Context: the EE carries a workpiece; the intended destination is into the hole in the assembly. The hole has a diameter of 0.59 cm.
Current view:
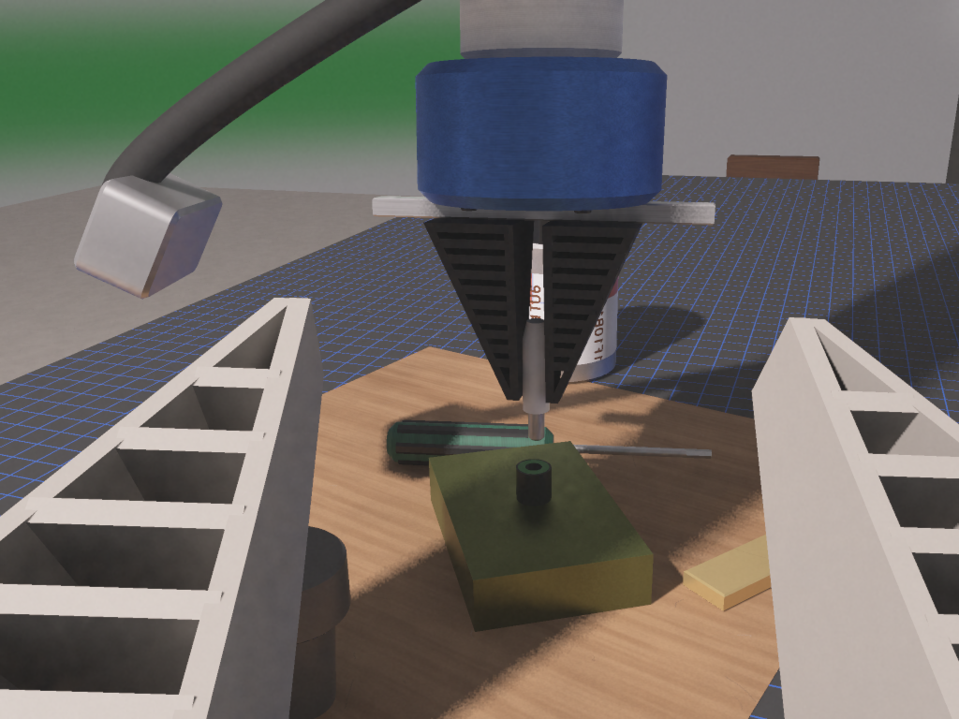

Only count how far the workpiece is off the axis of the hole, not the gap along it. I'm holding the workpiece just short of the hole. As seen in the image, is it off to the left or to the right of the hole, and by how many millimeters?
To the right, 1.0 mm
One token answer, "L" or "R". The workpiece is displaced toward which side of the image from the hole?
R
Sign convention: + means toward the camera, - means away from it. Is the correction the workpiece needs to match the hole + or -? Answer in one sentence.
The correction is -.
